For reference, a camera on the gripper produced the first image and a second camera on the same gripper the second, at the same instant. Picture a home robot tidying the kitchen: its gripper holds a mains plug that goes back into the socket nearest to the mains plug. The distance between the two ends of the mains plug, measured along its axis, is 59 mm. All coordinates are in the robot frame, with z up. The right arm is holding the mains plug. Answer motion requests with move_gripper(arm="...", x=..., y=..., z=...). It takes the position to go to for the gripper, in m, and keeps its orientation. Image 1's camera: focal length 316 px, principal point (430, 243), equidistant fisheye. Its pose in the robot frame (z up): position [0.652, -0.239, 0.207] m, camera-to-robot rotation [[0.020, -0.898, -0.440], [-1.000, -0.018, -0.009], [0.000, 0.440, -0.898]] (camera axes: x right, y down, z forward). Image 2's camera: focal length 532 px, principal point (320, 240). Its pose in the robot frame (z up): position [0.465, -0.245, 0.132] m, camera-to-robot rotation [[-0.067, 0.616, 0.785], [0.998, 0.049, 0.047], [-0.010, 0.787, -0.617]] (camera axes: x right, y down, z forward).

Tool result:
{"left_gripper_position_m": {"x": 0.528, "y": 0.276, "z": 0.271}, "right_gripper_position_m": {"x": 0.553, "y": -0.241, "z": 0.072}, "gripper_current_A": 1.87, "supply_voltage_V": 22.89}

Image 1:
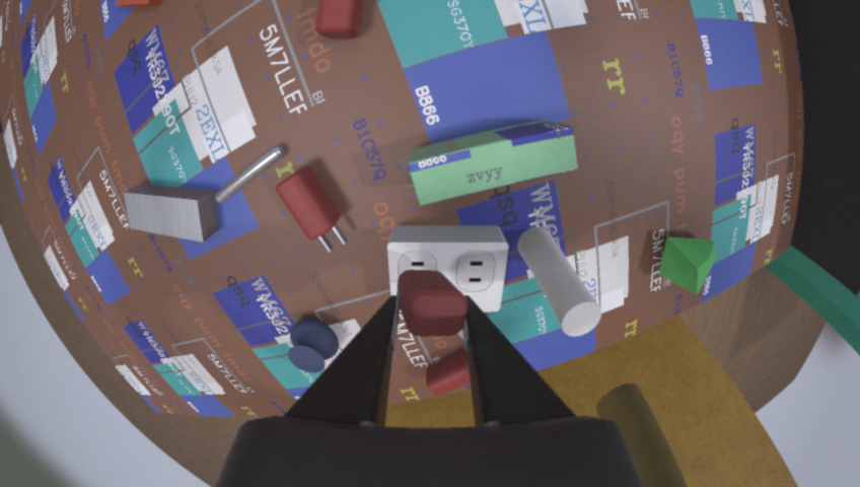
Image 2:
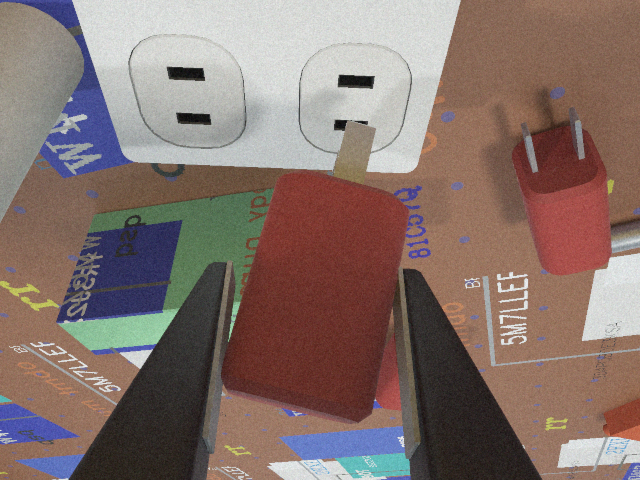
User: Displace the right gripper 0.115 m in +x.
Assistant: move_gripper(arm="right", x=0.668, y=-0.241, z=0.072)
